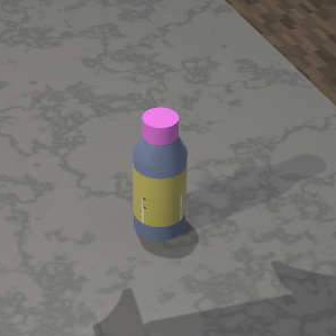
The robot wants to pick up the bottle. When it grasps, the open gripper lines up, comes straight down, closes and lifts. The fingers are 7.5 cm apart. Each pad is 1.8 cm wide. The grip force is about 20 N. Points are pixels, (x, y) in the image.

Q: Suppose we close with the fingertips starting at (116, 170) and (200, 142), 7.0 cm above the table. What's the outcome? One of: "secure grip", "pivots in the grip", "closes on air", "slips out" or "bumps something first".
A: secure grip
